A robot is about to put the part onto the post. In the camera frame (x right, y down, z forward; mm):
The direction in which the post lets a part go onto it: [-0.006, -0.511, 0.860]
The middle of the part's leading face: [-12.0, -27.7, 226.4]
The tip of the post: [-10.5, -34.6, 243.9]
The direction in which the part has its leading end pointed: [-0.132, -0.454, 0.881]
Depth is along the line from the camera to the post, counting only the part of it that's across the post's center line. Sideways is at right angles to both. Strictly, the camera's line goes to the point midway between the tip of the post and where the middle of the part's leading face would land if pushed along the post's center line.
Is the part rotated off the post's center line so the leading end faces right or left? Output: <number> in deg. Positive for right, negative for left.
-7
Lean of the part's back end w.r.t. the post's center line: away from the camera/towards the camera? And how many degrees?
towards, 4°
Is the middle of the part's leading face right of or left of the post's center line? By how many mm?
left, 1.9 mm
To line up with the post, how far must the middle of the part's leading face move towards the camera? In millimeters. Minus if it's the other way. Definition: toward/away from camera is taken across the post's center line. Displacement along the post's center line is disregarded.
-2.8
